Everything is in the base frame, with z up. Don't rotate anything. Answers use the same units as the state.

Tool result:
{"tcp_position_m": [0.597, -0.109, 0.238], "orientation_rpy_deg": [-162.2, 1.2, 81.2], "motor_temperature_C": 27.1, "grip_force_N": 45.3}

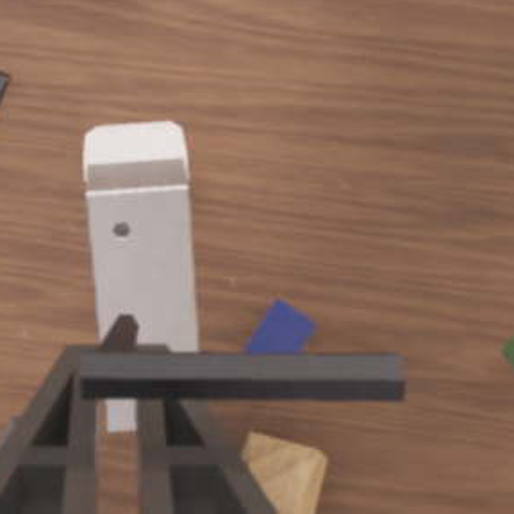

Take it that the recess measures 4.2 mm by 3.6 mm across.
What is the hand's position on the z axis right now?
0.238
